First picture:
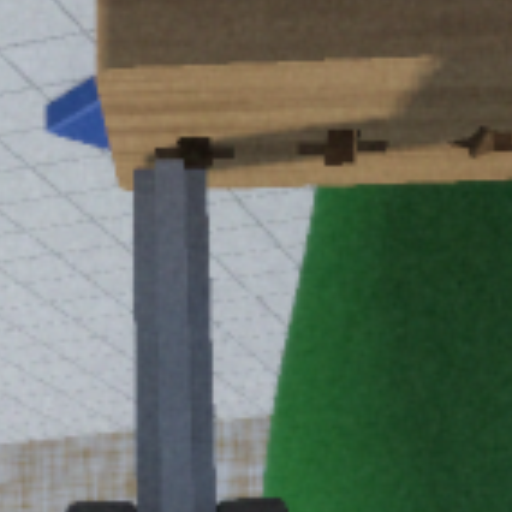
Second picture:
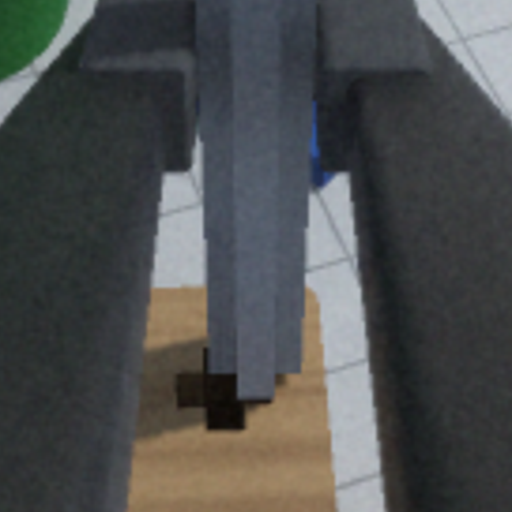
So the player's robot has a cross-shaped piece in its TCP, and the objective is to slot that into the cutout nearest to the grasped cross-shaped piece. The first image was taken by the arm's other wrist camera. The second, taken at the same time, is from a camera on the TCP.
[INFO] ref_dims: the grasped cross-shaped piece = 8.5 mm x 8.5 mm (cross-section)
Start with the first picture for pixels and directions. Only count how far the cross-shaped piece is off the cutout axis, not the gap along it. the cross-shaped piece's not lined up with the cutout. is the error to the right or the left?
to the left
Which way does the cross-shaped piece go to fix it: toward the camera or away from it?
Toward the camera, 2 mm.
